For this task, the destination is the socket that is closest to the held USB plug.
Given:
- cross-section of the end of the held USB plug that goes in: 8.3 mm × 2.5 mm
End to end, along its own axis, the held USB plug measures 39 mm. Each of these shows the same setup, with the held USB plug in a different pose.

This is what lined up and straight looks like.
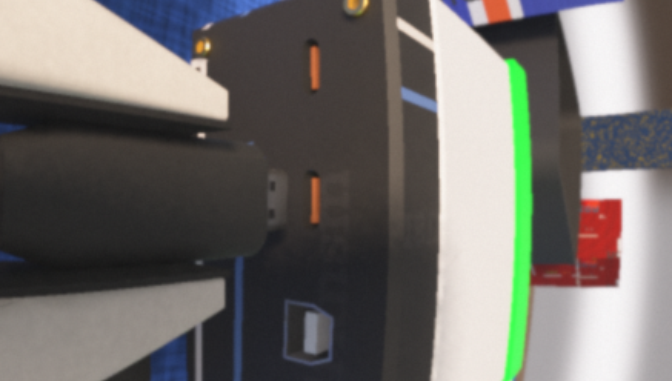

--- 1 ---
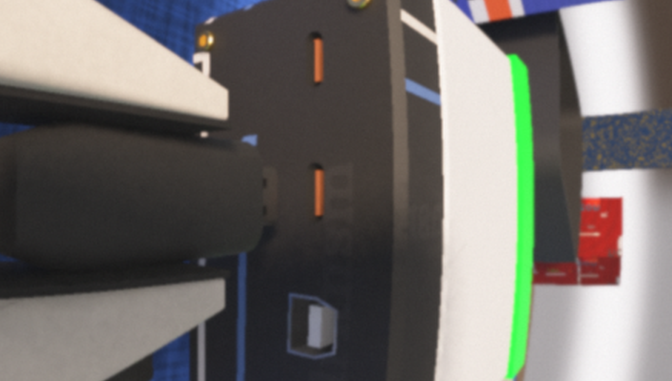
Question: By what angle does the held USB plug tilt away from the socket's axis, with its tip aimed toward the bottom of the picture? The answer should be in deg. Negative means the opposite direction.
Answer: -1

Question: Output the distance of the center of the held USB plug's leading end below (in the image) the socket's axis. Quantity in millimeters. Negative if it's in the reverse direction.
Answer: 0.7

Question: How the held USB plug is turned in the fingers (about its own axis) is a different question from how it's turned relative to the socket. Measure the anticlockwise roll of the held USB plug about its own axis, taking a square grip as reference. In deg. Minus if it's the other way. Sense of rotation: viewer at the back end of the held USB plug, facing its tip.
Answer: 0

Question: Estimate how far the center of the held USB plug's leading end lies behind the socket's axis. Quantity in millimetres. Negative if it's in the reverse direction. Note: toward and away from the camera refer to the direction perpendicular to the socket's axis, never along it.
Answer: 2.4

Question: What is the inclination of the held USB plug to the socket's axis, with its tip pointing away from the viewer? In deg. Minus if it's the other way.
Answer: 6

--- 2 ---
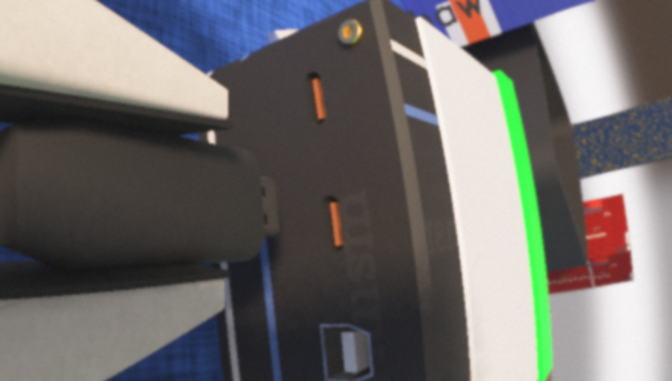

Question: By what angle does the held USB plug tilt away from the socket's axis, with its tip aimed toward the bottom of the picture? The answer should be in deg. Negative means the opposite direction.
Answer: 2

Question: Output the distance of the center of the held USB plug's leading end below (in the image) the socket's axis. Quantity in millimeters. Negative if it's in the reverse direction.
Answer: -2.7

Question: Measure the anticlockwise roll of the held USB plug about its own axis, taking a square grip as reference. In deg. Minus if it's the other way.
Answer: 8

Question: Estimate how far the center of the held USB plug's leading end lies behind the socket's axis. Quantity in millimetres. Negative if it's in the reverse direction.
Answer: 2.7

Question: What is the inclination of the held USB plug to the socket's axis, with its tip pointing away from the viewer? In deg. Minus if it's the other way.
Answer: 6
